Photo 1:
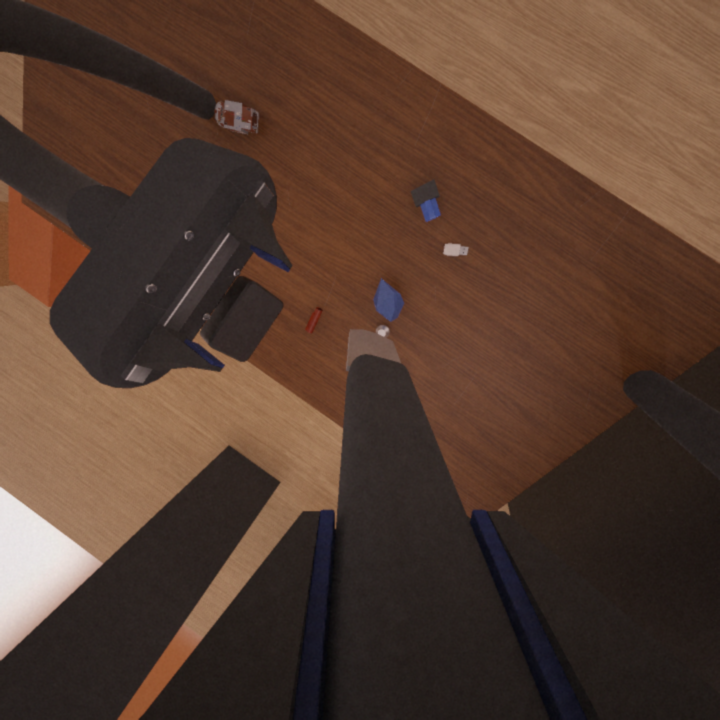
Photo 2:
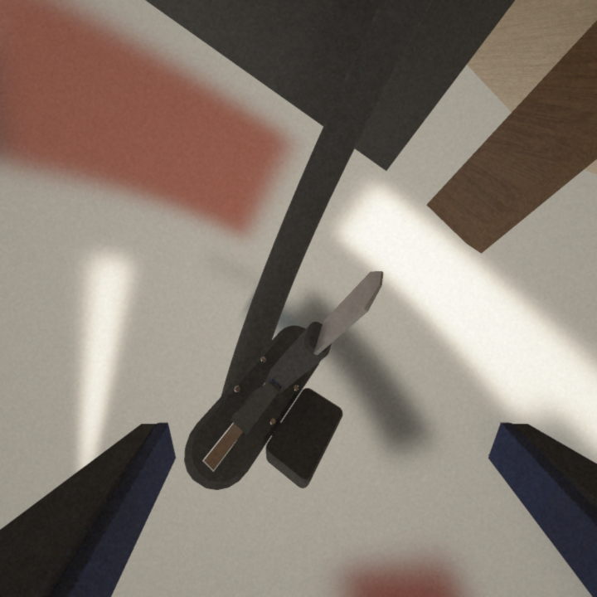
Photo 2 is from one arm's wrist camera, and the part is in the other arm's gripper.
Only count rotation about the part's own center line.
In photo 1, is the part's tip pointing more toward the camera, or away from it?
Away
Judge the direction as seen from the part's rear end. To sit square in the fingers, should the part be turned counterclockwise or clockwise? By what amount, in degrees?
16° counterclockwise
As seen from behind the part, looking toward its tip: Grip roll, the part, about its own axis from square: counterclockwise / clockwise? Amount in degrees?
16° clockwise
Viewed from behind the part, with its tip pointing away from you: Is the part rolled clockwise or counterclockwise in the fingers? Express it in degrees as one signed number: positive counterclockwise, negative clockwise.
-16
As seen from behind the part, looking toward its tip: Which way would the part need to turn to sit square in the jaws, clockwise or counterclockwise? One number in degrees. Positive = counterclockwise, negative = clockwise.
16
